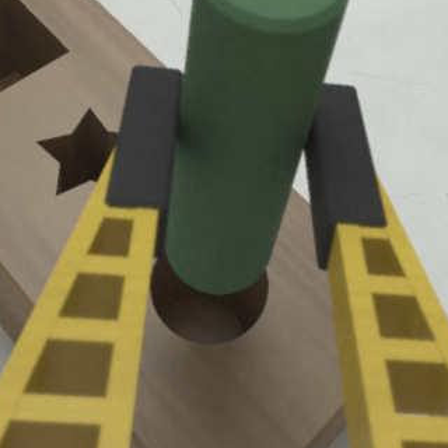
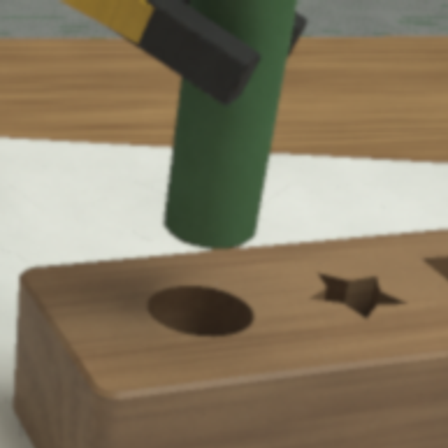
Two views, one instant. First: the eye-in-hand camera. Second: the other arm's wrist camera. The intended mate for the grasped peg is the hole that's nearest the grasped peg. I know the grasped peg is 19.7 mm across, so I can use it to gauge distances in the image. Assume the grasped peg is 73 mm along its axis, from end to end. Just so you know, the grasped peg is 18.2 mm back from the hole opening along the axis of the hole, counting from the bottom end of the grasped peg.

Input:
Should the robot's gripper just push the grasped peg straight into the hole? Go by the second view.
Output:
Yes. It's lined up and straight, so slide it straight in.
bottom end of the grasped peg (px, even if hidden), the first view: (218, 244)
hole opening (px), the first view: (209, 283)
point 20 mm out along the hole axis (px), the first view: (219, 235)
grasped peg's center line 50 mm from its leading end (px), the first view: (252, 79)
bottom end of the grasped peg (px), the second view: (208, 231)
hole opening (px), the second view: (200, 310)
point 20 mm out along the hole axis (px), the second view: (213, 224)
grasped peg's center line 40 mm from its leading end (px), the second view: (238, 32)
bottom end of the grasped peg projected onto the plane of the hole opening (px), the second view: (197, 309)
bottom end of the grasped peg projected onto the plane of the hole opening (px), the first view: (209, 287)
